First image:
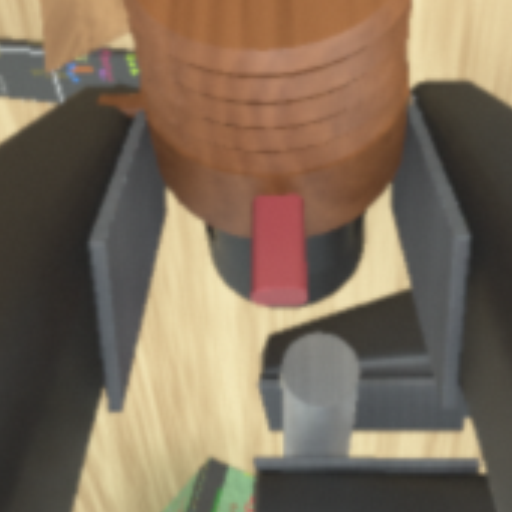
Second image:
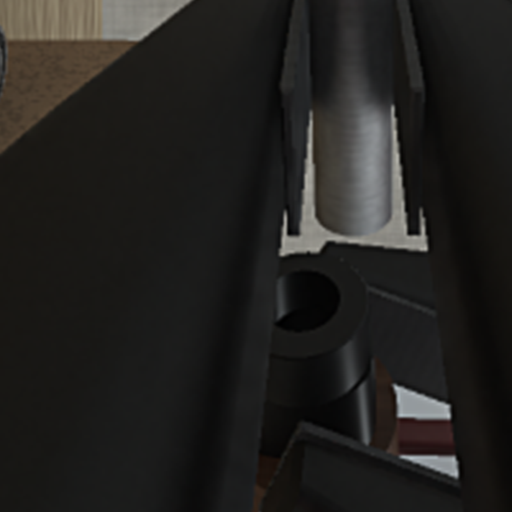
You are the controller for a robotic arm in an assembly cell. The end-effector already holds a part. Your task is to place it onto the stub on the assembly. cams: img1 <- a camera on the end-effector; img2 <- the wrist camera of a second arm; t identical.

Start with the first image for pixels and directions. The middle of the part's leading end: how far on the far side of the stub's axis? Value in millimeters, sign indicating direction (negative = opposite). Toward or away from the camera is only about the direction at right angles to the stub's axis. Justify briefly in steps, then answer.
The first image: leading end at (286, 238), stub at (320, 369)
The second image: leading end at (302, 299), stub at (353, 209)
Let g be the gap along the axis, d the offset away from the first image's camera, and s the offset to the right in the first image
s ≈ -4.5 mm
In the first image it looks 14.2 mm out along the axis: 0.44 g + 0.89 d + 0.04 s = 14.2
In the second image it looks 11.5 mm out along the axis: 0.8 g + 0.6 s = 11.5
Solving: g = 17.7 mm, d = 7.4 mm
Final answer: 7.4
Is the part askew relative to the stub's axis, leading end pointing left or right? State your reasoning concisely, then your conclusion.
Leading end at (286, 238)
30 mm back along its center line: (273, 61)
If it were straight, that would be at (285, 53)
The difference has a component of 11.5 px left
At about 10.64 px/mm, that's 11.5 / 10.64 = 1.1 mm
Its back end leans asin(1.1 / 30) = 2° that way, so its leading end points right
Final answer: right
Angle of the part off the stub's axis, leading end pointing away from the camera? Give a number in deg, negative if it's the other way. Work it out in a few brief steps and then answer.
Leading end at (286, 238)
30 mm back along its center line: (273, 61)
If it were straight, that would be at (285, 53)
The difference has a component of 7.4 px toward the camera
At about 7.25 px/mm, that's 7.4 / 7.25 = 1.0 mm
Its back end leans asin(1.0 / 30) = 2° that way, so its leading end points away from the camera
Final answer: 2
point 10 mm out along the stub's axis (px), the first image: (322, 329)
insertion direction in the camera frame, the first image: [0.02, 0.73, 0.68]
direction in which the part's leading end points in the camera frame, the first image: [0.05, 0.71, 0.70]
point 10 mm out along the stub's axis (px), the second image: (354, 276)
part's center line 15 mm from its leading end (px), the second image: (309, 382)
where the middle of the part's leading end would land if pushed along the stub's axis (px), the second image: (298, 187)
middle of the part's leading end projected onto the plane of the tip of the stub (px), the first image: (287, 315)
